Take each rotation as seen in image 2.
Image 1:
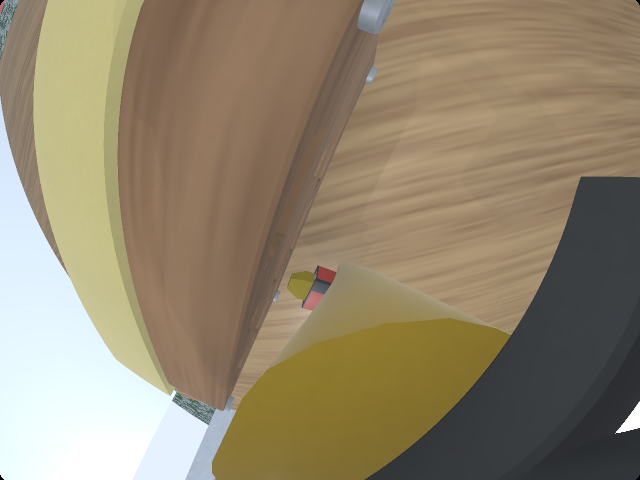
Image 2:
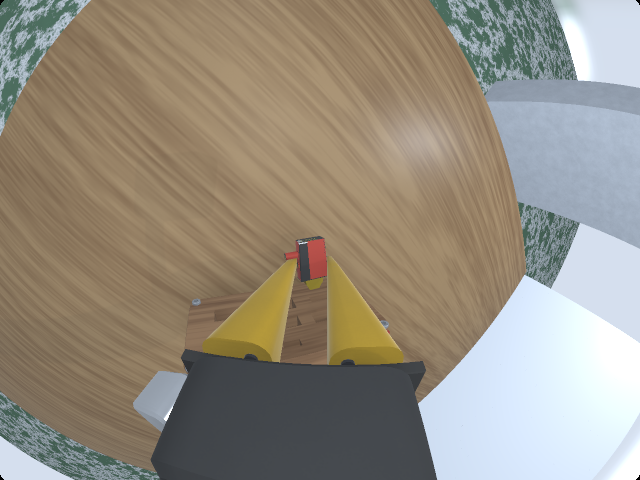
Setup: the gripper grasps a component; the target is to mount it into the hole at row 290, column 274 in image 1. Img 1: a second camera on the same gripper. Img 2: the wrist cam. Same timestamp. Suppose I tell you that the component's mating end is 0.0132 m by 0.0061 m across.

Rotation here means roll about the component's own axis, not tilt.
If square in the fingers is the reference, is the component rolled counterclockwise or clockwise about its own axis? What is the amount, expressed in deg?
24° counterclockwise
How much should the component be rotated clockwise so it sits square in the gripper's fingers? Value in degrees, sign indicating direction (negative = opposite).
24
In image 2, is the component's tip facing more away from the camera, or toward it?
away
